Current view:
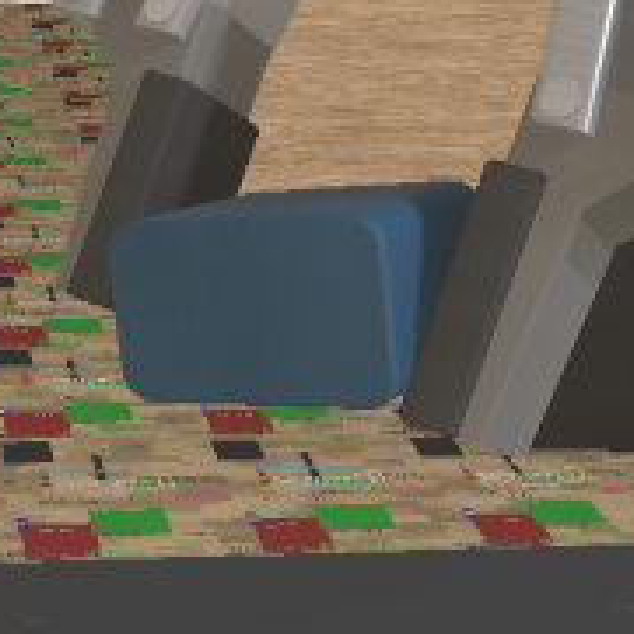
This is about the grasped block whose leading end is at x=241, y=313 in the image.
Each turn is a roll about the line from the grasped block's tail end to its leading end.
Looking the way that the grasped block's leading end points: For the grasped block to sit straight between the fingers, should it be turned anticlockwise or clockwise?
Anticlockwise
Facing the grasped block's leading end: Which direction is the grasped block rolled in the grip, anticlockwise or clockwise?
Anticlockwise
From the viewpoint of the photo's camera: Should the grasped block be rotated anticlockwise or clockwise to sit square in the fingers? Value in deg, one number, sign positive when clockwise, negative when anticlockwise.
18
